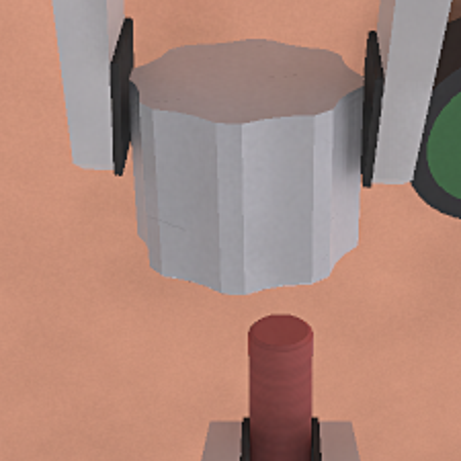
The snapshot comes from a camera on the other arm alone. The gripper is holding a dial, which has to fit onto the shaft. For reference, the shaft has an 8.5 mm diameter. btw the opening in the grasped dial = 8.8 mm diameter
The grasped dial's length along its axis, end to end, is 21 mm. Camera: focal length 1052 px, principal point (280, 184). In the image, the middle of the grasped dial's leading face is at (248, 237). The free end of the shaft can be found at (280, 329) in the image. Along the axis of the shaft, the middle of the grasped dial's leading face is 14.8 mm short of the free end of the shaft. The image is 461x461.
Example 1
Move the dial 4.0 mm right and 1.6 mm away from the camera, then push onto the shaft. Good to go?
Yes. It's already straight, so go ahead.
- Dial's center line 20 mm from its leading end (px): (245, 84)
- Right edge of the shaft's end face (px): (308, 329)
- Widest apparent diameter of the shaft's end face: 55 px
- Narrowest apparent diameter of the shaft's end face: 32 px
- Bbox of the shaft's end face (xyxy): [252, 314, 308, 345]
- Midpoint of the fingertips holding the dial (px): (244, 154)
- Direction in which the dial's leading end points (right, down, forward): [0.00, 0.89, 0.45]
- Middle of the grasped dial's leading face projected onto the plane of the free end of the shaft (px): (249, 337)
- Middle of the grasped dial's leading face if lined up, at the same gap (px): (280, 230)
